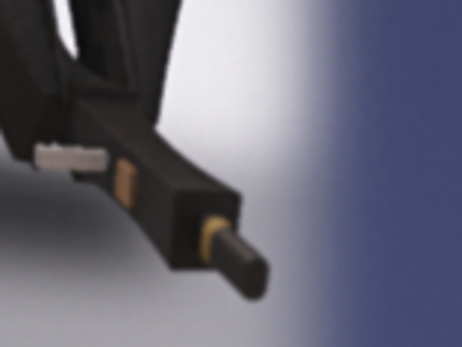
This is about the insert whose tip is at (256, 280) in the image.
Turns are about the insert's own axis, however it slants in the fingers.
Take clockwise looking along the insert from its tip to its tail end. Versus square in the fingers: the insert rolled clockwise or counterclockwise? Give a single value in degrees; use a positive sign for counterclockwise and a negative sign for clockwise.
+7
